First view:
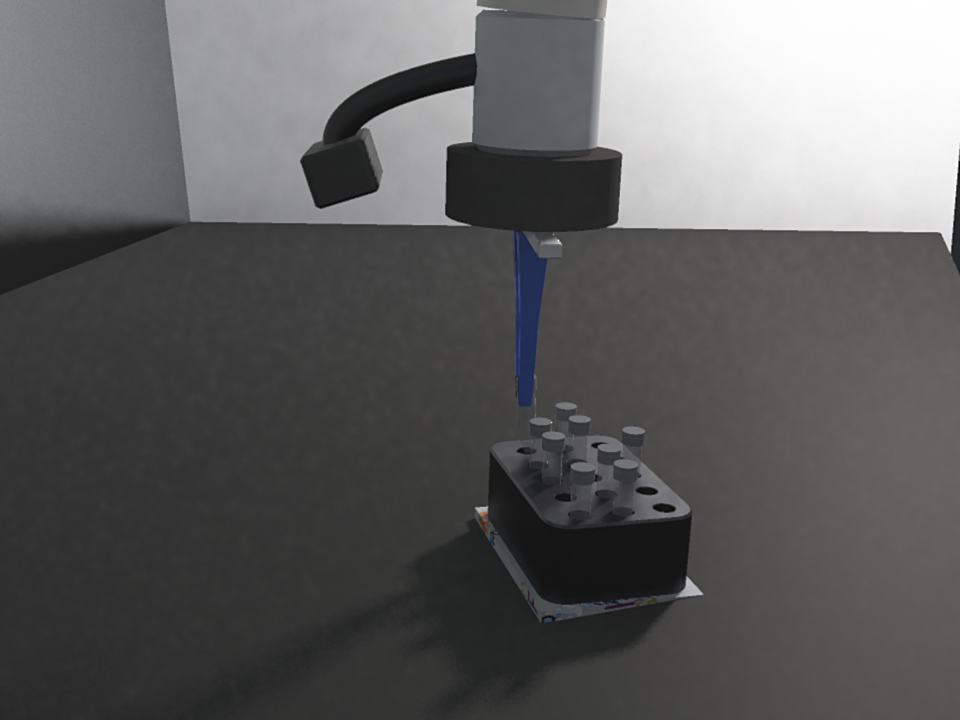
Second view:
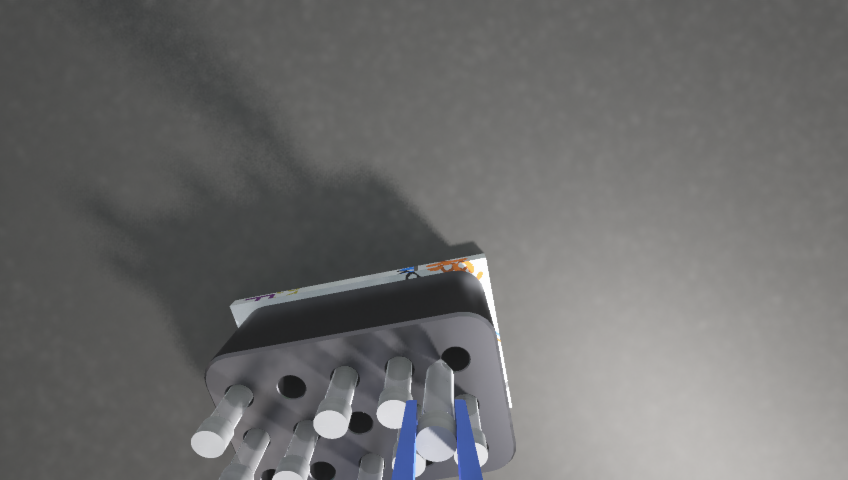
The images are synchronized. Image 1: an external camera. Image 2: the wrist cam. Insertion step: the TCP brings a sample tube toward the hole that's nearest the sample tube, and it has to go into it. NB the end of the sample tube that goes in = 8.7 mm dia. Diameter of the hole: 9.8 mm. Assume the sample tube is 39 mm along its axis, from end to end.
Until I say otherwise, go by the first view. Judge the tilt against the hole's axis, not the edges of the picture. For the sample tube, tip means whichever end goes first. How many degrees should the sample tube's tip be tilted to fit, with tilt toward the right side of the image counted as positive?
-4°
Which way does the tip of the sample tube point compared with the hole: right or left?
Right
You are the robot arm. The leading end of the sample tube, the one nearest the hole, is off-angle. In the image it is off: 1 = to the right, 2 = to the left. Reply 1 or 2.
1
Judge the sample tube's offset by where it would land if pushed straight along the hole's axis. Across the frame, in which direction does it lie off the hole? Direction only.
right
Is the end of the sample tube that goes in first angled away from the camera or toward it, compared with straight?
away
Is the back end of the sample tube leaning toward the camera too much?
Yes
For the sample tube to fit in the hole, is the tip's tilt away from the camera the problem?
Yes
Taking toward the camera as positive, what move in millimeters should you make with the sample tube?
-5.0 mm
